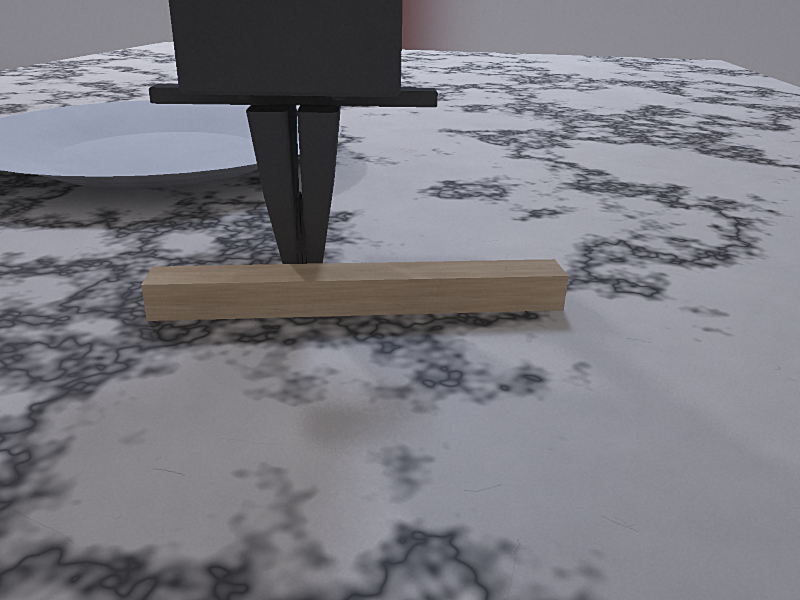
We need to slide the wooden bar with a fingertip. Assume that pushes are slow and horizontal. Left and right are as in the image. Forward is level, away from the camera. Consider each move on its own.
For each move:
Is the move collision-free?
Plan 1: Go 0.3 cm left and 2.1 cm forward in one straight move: Yes
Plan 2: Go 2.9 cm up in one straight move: Yes
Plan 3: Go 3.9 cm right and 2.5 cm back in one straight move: No
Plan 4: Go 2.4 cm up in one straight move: Yes
